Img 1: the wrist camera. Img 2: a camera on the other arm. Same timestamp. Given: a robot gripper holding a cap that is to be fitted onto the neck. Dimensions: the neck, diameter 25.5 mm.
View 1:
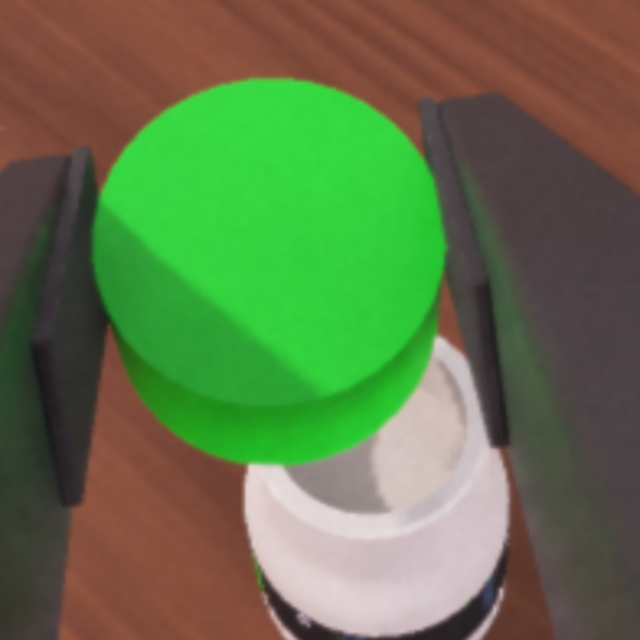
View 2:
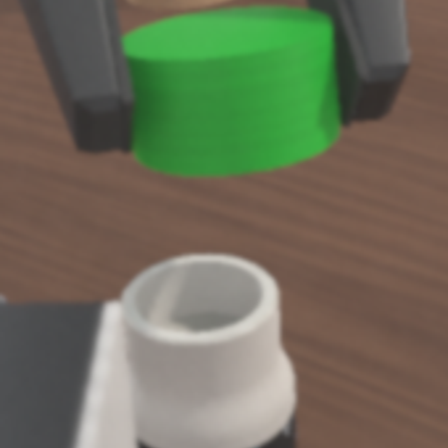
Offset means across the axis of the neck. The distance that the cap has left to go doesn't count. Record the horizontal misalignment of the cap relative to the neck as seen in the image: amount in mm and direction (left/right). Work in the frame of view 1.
7.7 mm left
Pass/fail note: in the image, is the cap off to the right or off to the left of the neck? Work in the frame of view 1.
Off to the left
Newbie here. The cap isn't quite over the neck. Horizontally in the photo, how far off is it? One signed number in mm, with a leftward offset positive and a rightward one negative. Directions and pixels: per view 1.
+7.7 mm
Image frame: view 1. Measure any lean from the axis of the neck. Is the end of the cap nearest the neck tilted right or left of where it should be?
left
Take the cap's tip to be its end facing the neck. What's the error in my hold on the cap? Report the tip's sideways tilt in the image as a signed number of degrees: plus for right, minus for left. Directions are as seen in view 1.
-2°
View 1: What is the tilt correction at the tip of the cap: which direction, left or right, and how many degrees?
Right, 2°
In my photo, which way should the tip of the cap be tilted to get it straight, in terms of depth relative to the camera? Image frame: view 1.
Toward the camera
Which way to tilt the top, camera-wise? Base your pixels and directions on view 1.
Away from the camera.
